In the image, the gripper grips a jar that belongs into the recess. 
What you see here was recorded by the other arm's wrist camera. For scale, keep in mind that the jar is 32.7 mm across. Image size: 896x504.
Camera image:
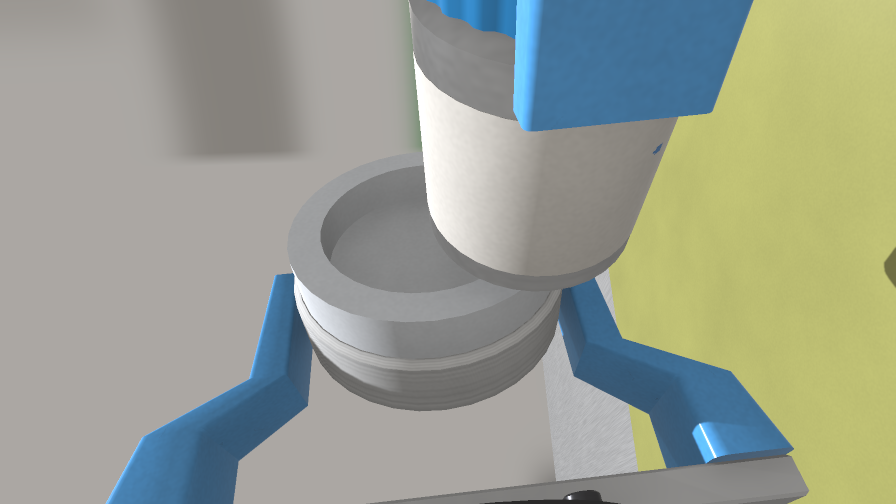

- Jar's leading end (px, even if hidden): (527, 216)
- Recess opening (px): (423, 219)
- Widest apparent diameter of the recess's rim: 208 px
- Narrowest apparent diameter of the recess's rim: 126 px
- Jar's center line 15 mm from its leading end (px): (537, 146)
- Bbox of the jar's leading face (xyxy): [442, 158, 615, 287]
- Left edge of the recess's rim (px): (322, 222)
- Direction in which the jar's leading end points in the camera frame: [0.03, 0.61, 0.79]
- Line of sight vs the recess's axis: 53°
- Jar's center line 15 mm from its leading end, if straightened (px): (532, 134)
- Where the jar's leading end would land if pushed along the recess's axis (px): (525, 246)
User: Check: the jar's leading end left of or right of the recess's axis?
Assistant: Right
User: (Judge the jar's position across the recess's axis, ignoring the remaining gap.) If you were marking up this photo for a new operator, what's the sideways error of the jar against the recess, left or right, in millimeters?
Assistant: Right, 18.5 mm
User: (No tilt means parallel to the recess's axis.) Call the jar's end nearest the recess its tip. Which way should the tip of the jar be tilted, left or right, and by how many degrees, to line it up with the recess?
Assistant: Right, 2 degrees
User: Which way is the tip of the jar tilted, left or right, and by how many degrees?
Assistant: Left, 2 degrees
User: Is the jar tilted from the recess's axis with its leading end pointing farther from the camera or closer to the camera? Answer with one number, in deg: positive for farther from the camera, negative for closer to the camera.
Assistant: 11
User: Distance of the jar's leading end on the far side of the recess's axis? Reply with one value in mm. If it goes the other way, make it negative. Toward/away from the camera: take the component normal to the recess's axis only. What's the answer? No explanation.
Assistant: -9.0
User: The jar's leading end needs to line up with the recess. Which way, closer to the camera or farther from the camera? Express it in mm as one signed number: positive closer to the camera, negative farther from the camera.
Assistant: -9.0
